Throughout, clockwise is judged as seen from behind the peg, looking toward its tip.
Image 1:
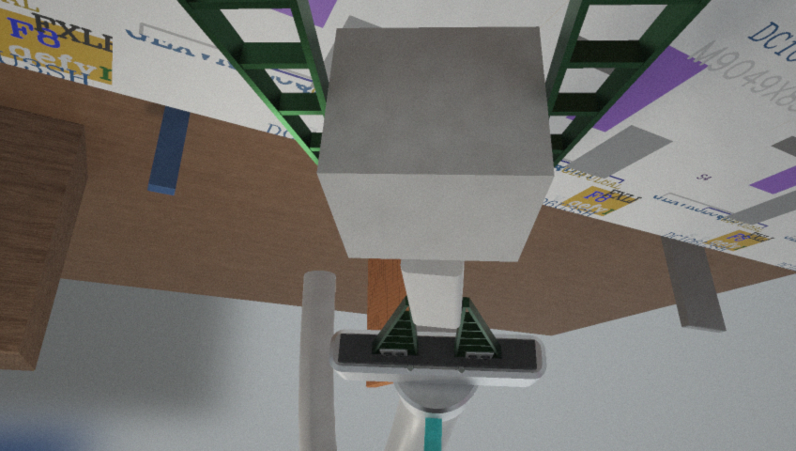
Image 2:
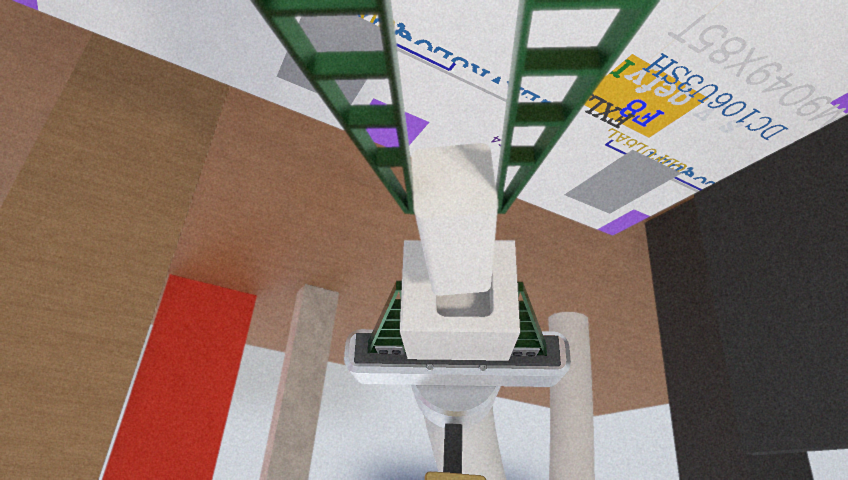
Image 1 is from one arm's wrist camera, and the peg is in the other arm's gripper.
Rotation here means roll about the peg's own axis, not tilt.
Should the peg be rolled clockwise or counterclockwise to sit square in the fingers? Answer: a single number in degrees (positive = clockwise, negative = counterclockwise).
4.6
